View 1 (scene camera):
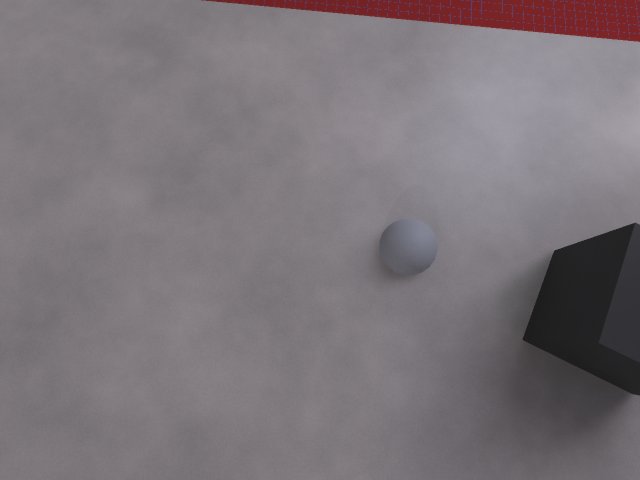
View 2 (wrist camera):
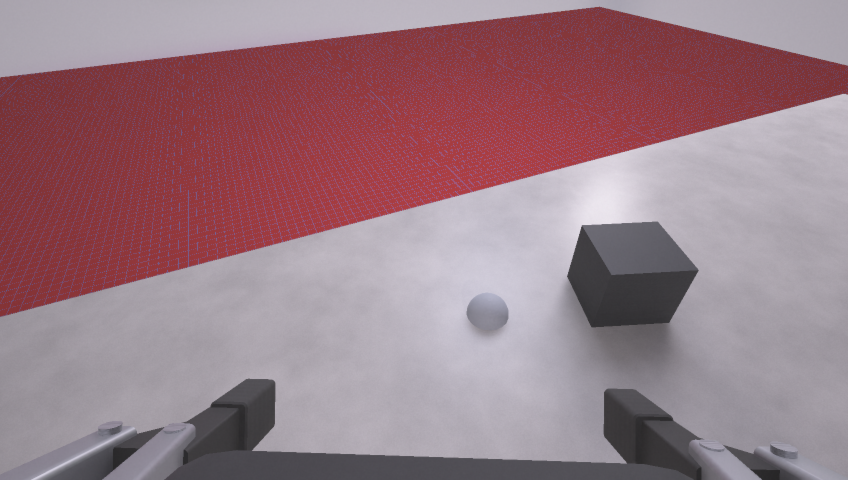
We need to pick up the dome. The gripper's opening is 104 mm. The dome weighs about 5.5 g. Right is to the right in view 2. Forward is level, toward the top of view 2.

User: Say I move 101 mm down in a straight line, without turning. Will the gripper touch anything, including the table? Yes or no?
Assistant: No
